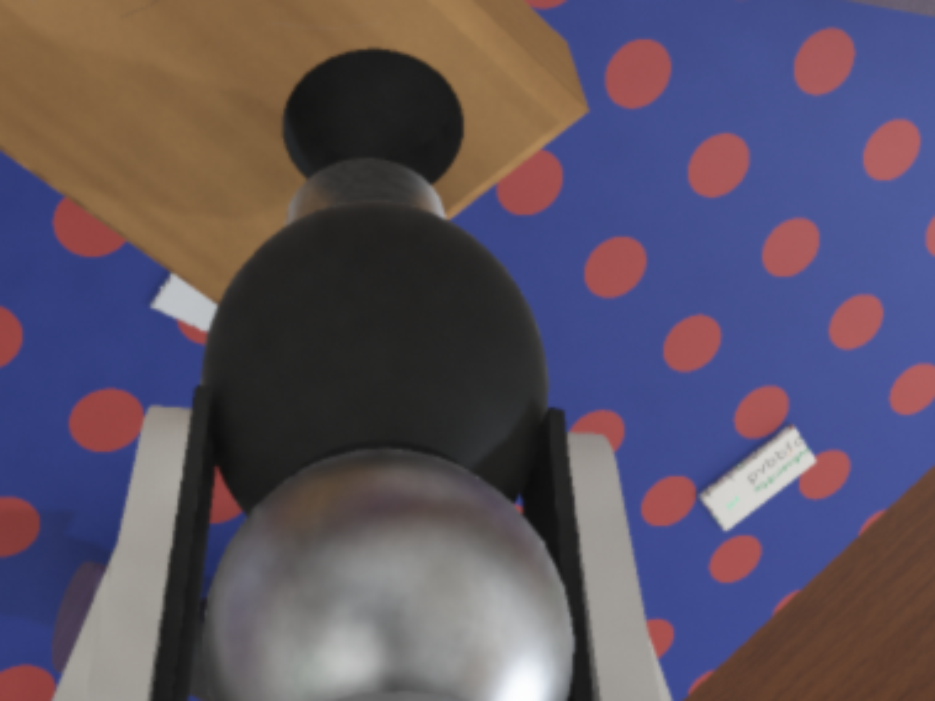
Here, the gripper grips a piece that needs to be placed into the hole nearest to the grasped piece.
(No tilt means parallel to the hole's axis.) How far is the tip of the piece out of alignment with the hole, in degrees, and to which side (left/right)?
2 degrees, left
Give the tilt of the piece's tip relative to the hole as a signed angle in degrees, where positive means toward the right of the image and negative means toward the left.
-2°
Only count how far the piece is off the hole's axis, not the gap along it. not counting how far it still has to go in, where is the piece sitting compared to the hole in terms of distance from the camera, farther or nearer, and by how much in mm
farther, 7.3 mm
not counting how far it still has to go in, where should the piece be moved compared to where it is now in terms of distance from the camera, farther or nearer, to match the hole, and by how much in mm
nearer, 7.3 mm
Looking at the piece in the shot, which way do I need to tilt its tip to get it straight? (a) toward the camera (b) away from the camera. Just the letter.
a
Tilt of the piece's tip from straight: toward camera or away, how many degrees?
Away, 2°
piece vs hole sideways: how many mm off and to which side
0.7 mm, left
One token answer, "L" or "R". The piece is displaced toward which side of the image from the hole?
L
